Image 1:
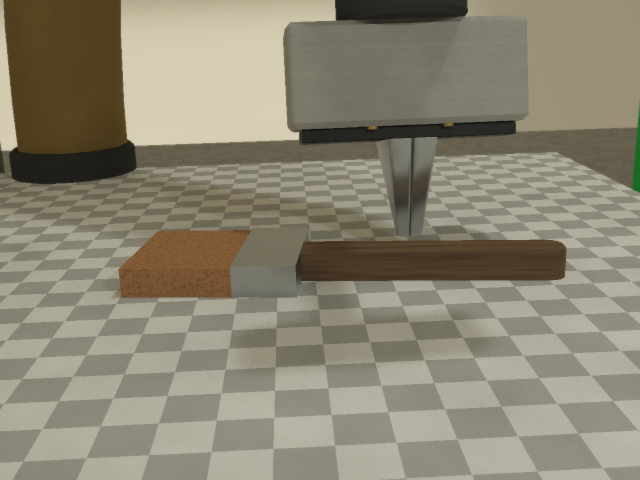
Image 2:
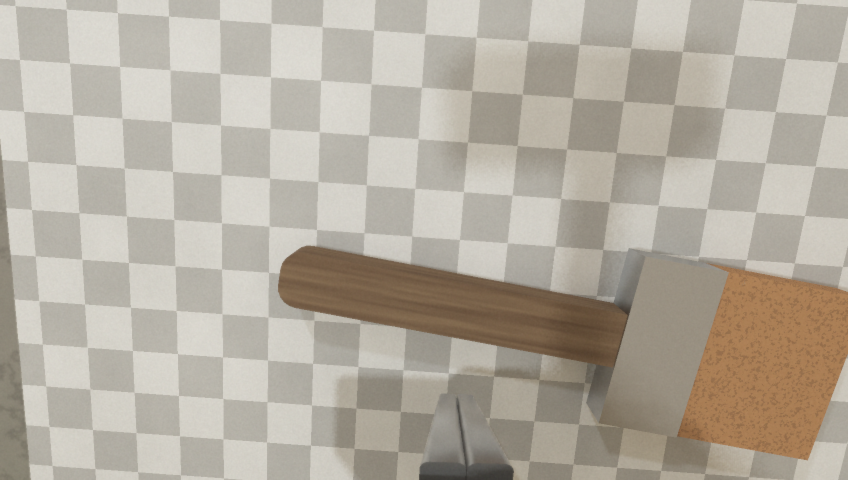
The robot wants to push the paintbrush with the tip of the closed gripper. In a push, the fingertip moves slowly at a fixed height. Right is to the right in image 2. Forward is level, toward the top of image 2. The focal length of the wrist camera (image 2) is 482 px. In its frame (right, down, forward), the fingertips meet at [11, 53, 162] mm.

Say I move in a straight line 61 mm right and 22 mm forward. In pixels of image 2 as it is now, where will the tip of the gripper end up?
[644, 338]

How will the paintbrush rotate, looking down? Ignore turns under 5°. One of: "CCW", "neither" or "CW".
neither
